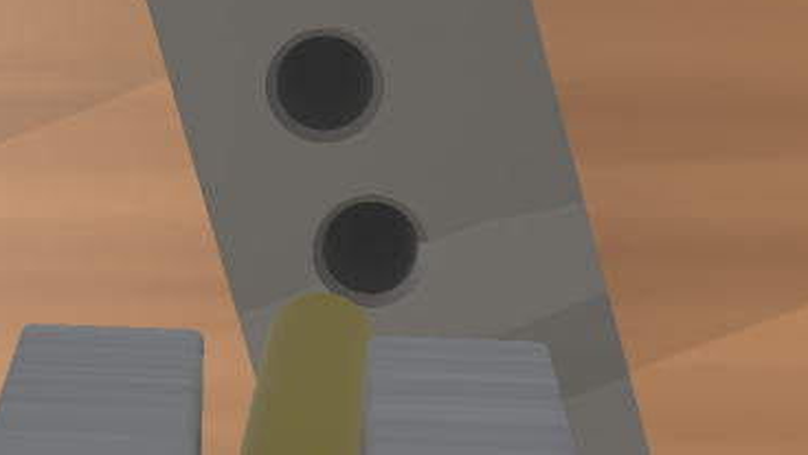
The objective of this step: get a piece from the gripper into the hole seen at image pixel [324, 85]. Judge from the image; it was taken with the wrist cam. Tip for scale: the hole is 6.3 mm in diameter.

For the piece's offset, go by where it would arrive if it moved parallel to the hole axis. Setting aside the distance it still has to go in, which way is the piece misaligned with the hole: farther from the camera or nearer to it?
Farther
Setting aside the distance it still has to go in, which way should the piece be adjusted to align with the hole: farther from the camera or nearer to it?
Nearer
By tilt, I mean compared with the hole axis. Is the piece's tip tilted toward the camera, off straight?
No.
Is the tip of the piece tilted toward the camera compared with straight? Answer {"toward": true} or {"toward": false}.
{"toward": false}
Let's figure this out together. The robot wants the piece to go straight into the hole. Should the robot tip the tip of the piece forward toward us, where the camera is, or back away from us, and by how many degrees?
Forward toward us, 5 degrees.
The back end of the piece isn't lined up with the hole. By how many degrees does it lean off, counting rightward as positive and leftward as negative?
-2°
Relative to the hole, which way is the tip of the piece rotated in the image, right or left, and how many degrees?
Right, 2 degrees
